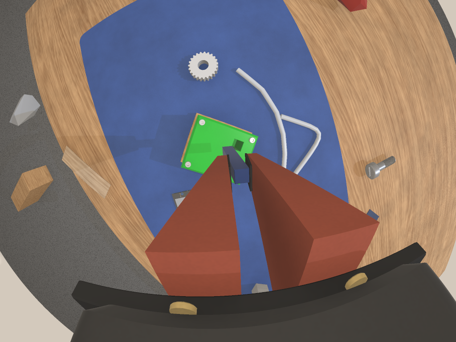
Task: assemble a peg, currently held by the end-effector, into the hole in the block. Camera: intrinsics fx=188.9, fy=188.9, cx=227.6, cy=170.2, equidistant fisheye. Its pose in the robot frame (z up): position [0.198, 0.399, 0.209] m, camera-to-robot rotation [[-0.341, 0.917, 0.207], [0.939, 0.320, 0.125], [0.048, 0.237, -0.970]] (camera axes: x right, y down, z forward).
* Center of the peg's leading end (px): [227, 151]
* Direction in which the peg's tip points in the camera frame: [-0.13, -0.32, 0.94]
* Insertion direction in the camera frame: [-0.17, -0.28, 0.94]

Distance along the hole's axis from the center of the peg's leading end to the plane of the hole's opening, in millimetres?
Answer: Can't tell exactly from this far: probably 14 to 33 mm. A closer look would settle it.
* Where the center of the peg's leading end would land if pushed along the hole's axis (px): [224, 147]
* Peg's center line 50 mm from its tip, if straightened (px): [241, 166]

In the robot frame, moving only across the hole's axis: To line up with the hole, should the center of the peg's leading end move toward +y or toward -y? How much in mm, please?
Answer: +y, 10.9 mm

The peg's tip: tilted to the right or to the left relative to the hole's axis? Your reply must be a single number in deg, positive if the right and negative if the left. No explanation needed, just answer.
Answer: 2.4

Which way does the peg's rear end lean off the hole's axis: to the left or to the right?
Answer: Left

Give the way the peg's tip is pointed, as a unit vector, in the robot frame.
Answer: [-0.05, -0.11, -0.99]

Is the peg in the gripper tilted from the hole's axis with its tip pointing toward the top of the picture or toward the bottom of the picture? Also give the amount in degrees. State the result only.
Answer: Up, 2.4°

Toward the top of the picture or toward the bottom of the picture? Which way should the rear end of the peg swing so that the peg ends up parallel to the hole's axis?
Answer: Up

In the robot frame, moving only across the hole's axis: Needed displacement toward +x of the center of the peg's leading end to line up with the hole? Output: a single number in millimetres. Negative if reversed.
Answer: -6.3

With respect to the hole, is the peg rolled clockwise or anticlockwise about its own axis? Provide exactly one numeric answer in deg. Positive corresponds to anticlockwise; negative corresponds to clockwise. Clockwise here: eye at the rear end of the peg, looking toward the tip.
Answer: 24.6

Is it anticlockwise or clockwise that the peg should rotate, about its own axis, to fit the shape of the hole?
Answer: Clockwise

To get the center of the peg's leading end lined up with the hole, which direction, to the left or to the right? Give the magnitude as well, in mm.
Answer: Right, 12.5 mm

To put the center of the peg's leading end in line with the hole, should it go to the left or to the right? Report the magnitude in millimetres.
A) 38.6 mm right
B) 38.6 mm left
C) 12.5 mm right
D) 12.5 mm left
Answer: C

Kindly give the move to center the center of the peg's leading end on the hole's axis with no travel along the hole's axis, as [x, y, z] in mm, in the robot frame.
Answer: [-6.3, 10.9, -1.5]
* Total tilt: 3.5°
